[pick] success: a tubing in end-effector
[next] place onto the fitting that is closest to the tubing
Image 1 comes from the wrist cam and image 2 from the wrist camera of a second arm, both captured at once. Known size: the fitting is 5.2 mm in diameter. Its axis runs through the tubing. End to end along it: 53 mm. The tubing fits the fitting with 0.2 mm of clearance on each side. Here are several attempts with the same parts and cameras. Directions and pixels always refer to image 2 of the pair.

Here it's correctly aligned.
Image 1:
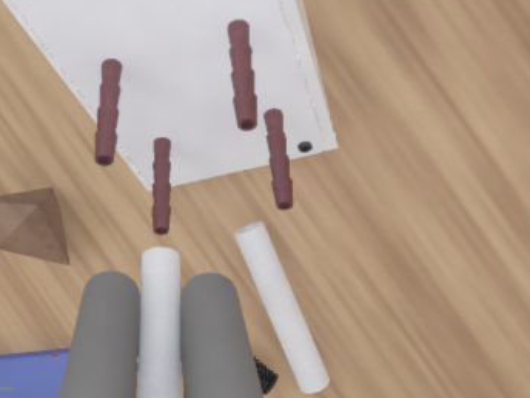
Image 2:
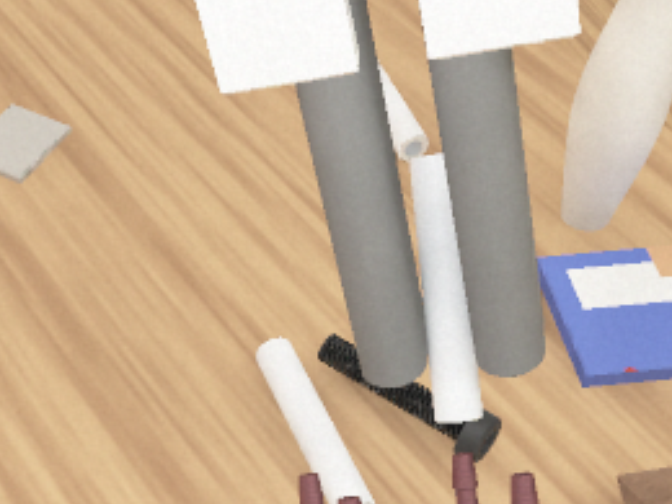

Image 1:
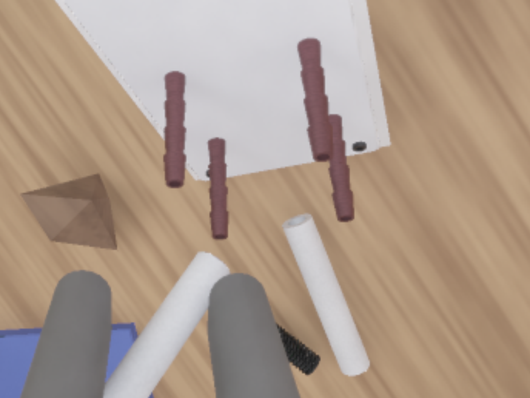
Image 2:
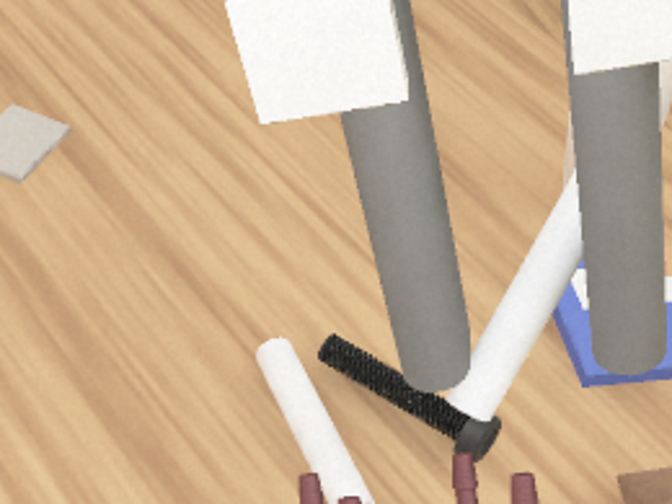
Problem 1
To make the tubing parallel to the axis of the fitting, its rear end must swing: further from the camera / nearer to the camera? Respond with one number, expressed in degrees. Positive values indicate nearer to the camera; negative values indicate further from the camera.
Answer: -3
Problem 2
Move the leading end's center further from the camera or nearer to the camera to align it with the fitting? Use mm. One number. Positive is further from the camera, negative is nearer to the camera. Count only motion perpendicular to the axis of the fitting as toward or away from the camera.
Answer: 6.2

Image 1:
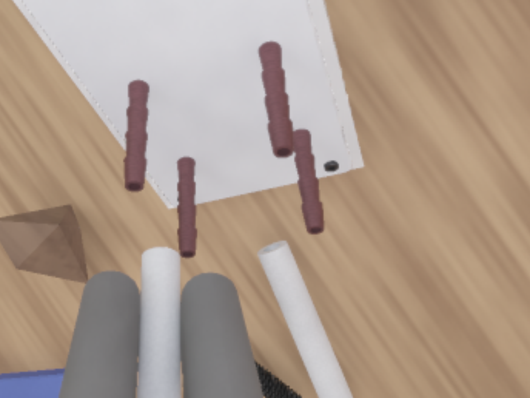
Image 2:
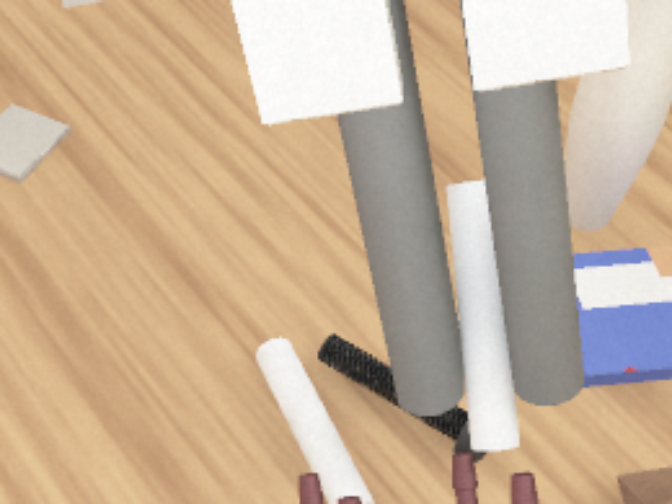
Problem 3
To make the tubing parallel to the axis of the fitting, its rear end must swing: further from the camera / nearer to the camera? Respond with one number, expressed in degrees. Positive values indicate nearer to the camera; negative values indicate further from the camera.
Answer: 0
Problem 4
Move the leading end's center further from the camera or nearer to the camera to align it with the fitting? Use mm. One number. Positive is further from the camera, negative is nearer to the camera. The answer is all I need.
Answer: 1.2

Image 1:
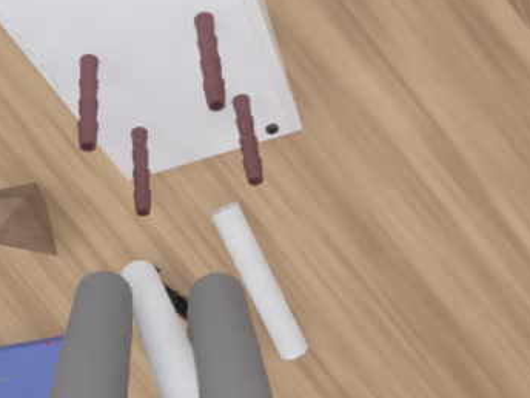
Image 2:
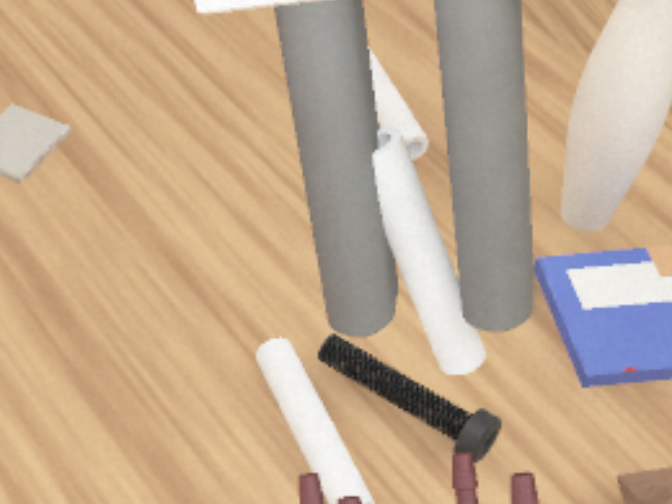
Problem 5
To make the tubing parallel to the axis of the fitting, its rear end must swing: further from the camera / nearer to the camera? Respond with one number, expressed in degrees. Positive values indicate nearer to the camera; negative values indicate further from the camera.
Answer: -33
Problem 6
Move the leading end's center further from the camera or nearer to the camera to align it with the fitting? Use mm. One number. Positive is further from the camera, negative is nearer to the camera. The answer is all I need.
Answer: -0.5

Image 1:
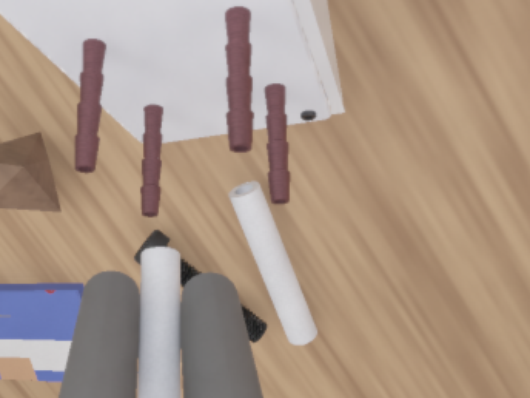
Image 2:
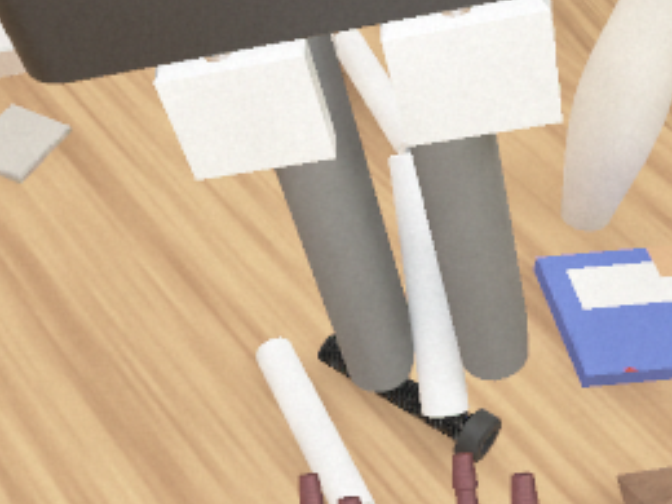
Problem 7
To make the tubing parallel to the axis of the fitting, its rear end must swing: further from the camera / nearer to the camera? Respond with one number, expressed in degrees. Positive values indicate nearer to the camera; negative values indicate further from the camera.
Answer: -7
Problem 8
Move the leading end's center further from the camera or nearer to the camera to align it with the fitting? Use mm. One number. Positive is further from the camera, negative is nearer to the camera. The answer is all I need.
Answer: -4.5

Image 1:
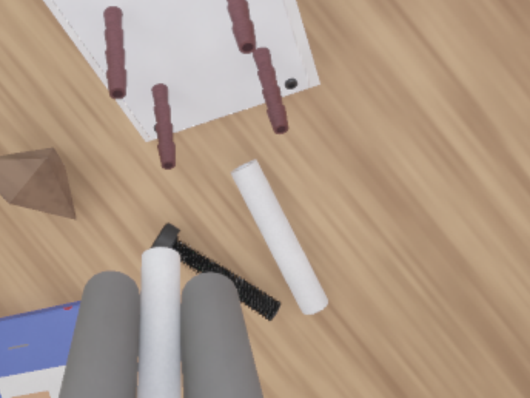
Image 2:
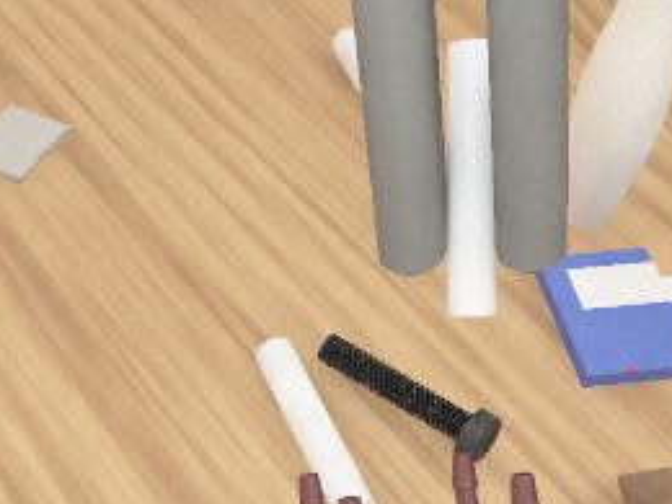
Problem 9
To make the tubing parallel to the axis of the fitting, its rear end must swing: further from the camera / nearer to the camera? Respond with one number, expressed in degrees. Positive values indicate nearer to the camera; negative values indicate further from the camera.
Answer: 0
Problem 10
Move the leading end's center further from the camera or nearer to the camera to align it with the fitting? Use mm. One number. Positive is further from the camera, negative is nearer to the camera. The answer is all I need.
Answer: 0.7
